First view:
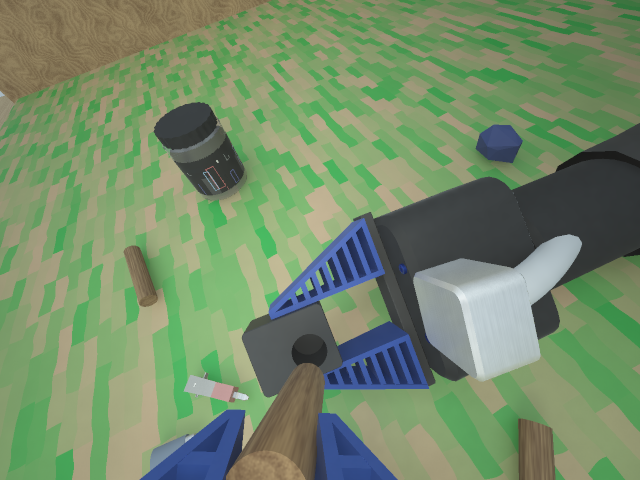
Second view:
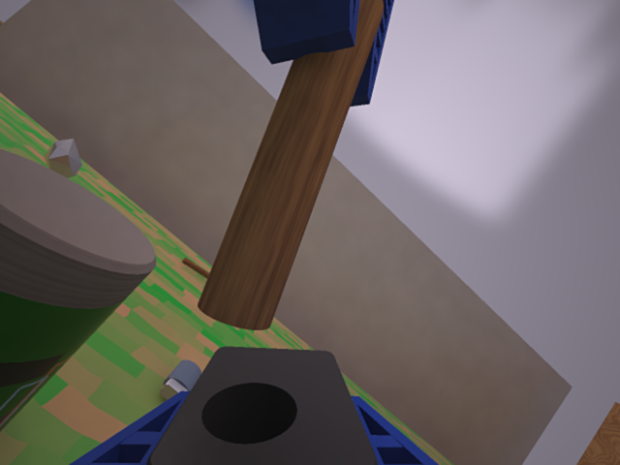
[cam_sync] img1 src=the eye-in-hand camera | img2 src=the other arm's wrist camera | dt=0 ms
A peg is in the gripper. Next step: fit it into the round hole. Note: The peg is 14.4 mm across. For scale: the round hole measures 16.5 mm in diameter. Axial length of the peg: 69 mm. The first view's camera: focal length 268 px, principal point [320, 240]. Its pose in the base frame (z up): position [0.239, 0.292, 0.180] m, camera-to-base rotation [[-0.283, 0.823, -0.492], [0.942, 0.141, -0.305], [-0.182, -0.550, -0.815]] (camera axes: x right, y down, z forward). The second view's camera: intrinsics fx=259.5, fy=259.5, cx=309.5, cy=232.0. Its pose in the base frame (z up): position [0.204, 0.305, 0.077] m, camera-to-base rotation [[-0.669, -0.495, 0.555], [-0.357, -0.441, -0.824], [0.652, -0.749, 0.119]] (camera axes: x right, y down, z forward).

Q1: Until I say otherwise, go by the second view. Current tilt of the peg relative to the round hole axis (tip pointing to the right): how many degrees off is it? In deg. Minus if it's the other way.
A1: -15
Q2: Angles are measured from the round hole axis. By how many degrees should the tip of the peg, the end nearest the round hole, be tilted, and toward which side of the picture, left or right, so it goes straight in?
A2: 15° to the right
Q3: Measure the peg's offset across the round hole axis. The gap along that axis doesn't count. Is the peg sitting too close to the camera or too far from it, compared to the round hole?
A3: Too far
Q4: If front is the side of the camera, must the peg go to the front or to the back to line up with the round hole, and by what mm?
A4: To the front, 4.3 mm.
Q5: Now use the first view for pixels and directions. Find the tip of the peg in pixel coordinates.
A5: [307, 382]
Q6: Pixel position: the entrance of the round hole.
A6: [309, 351]
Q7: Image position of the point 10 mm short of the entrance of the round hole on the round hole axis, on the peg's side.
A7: [310, 361]
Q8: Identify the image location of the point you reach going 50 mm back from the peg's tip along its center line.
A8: [285, 443]
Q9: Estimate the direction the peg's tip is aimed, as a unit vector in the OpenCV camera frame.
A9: [0.05, 0.24, 0.97]
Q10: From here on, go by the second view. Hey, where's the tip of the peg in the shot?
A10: [235, 313]
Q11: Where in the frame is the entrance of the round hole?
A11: [251, 407]
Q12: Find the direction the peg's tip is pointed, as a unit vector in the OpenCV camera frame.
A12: [-0.34, 0.94, -0.09]
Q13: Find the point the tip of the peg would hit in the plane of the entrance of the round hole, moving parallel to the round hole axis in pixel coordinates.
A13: [228, 394]
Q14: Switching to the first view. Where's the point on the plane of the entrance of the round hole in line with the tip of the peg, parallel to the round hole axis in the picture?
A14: [305, 364]
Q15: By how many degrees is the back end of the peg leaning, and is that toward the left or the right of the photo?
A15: 6°, toward the left.
